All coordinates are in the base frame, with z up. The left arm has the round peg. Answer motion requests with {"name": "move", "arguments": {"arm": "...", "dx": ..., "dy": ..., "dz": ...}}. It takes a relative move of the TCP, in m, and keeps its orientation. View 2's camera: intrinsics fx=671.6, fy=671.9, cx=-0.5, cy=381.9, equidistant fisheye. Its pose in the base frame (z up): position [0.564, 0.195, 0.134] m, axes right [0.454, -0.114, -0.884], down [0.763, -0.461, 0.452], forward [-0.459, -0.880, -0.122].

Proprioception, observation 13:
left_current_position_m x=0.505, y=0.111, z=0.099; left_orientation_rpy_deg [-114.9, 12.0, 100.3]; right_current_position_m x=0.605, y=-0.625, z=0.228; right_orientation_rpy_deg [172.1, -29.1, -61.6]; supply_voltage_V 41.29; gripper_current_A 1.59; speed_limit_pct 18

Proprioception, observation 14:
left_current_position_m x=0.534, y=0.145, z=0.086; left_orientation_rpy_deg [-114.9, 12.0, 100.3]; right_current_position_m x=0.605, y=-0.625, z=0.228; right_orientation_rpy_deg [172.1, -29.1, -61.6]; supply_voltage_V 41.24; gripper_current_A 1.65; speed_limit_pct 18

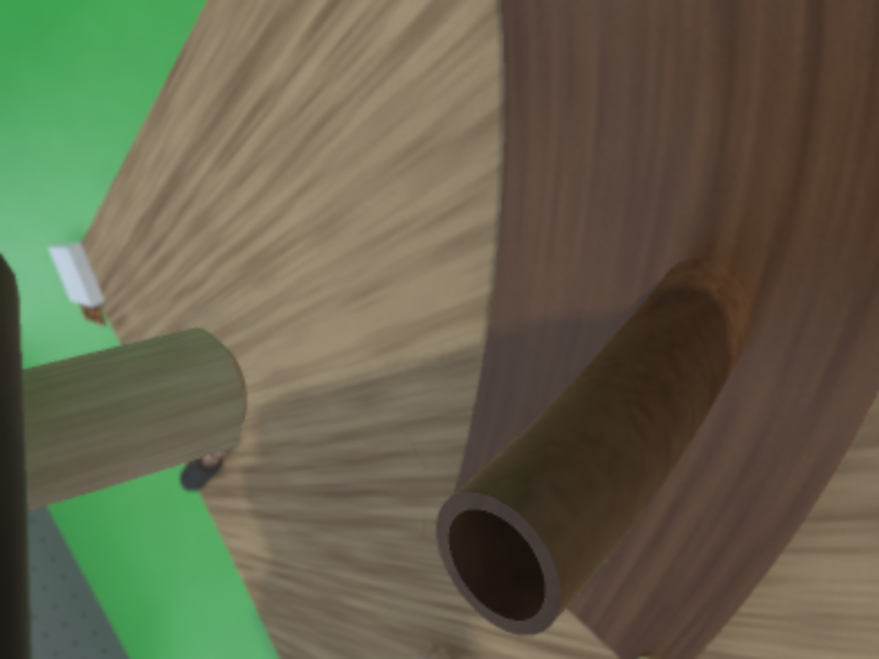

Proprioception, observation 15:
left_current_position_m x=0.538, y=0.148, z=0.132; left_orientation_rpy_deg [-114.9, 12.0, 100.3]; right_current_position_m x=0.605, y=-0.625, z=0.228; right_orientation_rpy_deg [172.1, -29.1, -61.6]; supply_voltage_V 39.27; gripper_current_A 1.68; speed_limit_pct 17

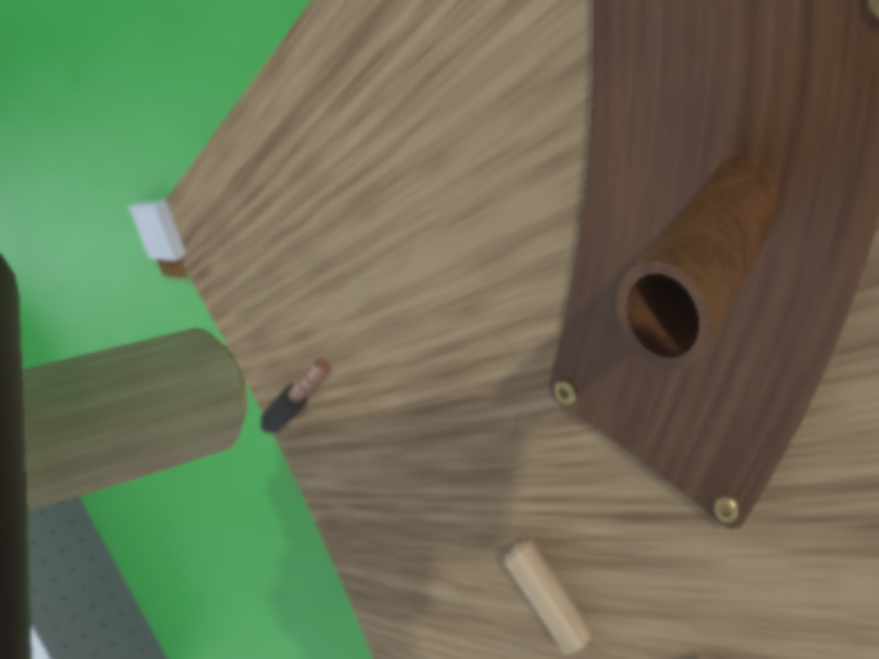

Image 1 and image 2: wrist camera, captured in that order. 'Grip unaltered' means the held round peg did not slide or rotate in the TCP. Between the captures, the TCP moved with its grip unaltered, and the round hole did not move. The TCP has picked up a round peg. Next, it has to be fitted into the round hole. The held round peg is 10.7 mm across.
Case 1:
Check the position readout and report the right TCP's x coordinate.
0.605
